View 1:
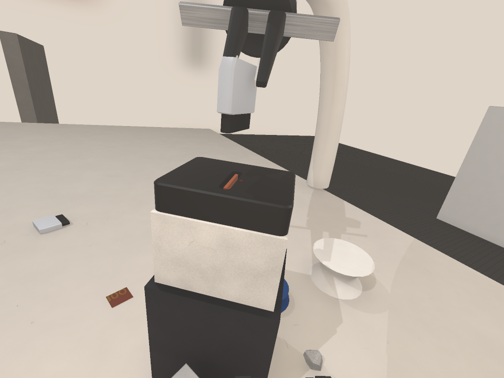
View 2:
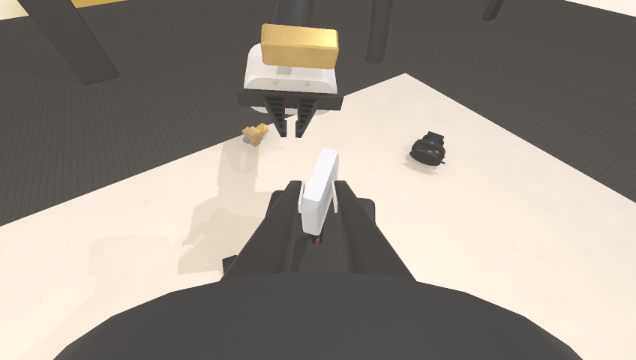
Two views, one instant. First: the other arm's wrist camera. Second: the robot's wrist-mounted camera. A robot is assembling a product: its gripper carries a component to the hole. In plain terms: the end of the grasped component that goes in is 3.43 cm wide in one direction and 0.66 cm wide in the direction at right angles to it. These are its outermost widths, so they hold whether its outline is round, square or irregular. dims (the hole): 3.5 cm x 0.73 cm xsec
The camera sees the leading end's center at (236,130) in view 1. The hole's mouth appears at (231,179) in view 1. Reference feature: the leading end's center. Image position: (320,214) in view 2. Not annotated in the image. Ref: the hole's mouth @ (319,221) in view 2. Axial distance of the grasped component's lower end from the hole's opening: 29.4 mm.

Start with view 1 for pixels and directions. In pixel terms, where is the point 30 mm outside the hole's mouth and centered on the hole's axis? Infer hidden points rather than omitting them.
(235,132)
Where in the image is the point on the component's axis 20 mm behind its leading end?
(238,96)
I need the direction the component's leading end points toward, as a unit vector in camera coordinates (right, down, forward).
[-0.10, 0.92, 0.38]
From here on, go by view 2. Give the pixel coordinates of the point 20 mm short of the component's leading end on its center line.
(321,195)
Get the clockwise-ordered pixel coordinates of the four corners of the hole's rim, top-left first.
(317,201), (326,202), (321,245), (310,243)
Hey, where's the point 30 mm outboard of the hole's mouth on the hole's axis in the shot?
(319,198)
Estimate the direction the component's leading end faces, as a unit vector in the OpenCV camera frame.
[0.00, 0.63, 0.77]
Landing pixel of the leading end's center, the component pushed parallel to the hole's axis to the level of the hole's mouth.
(320,236)
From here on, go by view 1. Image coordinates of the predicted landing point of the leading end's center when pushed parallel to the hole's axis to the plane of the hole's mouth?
(232,173)
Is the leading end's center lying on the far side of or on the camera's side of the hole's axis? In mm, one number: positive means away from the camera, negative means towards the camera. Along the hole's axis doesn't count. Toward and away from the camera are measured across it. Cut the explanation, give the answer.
12
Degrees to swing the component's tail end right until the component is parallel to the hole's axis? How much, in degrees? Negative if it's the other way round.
0
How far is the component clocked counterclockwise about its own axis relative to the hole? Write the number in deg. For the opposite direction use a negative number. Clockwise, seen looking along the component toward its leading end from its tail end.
-10
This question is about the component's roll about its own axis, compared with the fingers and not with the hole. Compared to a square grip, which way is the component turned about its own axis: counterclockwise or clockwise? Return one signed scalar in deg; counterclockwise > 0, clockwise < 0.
-17
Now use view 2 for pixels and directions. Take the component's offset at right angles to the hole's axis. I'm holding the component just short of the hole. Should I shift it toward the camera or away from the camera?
I should shift it away from the camera.
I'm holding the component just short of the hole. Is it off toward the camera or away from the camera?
It's off toward the camera.
